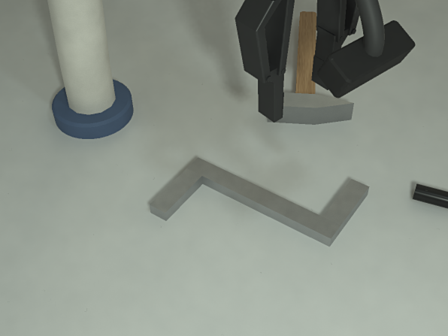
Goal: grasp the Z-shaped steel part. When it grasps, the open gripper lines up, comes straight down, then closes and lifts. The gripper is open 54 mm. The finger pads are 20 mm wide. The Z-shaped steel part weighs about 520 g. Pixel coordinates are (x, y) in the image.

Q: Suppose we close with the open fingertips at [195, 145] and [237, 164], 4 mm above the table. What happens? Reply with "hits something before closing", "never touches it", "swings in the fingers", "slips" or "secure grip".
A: never touches it
